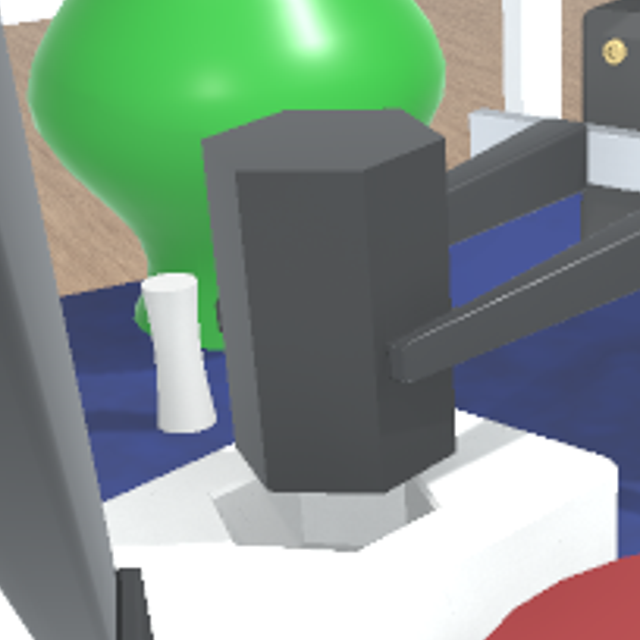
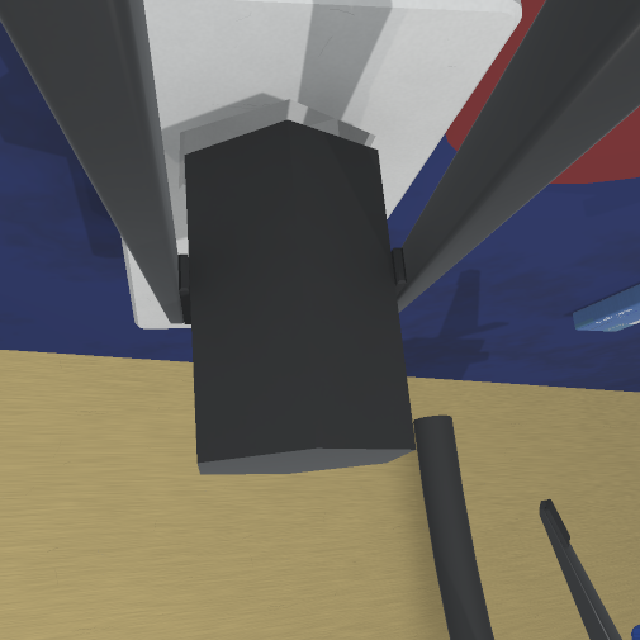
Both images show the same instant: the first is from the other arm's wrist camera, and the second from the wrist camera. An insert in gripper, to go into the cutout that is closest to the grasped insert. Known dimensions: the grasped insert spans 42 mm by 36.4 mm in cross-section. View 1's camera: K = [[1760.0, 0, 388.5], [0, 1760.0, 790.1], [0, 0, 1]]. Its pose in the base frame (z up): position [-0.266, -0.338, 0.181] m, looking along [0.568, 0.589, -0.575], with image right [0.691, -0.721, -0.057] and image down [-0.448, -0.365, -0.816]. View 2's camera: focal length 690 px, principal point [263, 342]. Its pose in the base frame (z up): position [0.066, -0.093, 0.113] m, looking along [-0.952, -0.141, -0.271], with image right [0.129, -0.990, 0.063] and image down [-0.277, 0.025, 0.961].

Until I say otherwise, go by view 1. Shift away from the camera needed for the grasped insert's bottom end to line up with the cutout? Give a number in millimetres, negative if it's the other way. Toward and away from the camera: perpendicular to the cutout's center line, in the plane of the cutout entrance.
-4.7
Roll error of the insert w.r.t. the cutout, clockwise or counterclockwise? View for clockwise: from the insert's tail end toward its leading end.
counterclockwise
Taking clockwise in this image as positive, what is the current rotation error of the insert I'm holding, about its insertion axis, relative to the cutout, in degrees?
-4°
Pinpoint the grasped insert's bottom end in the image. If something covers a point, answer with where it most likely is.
[344, 450]
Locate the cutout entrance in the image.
[323, 500]
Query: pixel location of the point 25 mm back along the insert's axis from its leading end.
[335, 320]
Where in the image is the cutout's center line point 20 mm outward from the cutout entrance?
[314, 398]
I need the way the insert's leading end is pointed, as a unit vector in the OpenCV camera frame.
[0.05, 0.81, 0.58]
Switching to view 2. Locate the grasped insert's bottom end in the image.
[277, 180]
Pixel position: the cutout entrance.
[272, 164]
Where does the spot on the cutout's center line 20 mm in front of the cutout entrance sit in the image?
[278, 250]
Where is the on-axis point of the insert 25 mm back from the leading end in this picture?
[287, 297]
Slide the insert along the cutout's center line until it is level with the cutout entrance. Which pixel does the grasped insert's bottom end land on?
[275, 147]
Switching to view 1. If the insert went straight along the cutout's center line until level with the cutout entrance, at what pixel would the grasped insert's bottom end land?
[347, 487]
